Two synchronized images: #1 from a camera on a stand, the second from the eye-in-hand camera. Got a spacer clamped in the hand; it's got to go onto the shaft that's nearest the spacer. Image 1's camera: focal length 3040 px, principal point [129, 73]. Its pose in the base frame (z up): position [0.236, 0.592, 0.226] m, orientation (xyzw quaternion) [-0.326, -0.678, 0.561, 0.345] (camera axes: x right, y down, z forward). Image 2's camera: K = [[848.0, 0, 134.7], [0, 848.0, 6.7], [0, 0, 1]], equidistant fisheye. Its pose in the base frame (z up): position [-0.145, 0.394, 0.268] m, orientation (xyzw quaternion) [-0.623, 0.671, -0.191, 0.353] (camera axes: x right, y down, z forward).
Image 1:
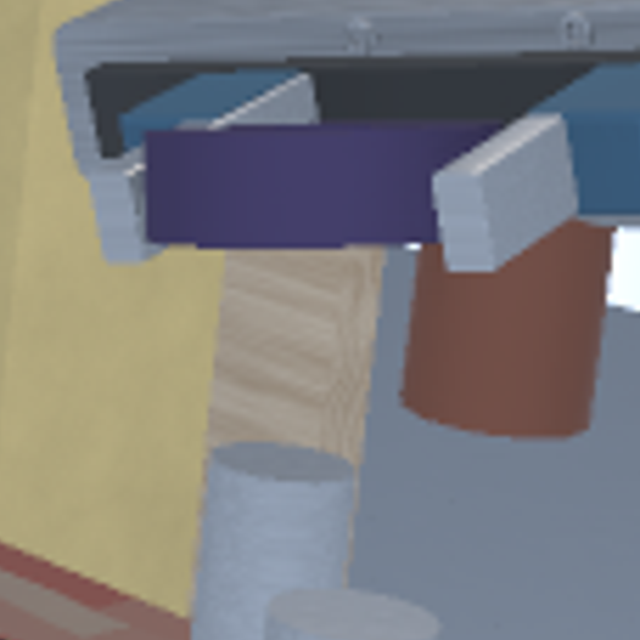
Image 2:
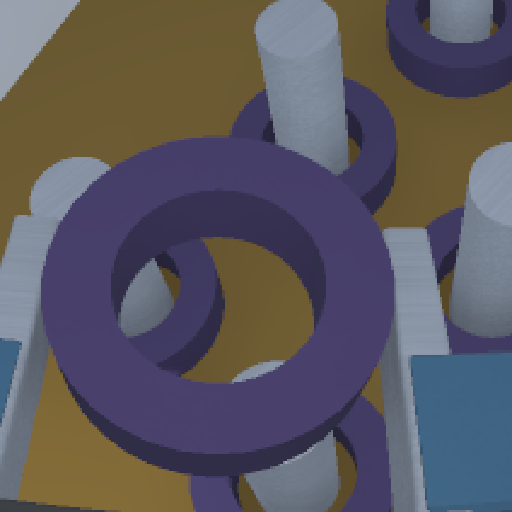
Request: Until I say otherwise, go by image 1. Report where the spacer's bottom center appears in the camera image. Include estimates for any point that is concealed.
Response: [324, 236]
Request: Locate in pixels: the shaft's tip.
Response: [283, 461]
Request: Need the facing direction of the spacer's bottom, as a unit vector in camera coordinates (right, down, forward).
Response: [0.03, 1.00, 0.01]
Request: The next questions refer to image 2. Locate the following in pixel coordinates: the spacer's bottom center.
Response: [216, 321]
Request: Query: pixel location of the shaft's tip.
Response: [273, 412]
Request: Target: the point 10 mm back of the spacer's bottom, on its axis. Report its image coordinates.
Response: [218, 293]
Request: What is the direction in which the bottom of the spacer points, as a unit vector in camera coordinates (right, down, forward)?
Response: [0.06, 0.69, 0.72]
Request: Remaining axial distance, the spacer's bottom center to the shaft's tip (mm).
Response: 30.9 mm
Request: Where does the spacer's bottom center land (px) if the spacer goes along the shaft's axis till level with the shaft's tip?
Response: [244, 391]
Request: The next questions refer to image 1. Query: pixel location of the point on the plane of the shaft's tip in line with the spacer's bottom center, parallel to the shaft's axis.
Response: [298, 475]
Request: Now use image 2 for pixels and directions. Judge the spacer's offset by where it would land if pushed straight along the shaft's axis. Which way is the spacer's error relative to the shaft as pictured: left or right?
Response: Left
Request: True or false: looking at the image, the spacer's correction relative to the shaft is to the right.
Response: True
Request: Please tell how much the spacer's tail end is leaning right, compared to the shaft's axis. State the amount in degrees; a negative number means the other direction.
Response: 9
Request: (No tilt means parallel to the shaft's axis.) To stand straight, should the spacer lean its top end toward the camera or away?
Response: away
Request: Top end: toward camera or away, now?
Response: toward
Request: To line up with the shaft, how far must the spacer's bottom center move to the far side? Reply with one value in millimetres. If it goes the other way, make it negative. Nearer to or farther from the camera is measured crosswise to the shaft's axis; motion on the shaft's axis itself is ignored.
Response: -5.5
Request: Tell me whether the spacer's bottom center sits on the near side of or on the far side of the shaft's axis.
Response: Far side
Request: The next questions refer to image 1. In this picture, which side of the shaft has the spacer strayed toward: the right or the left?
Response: It has strayed toward the right.
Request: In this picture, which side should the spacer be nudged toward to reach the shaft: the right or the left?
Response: It should be nudged toward the left.
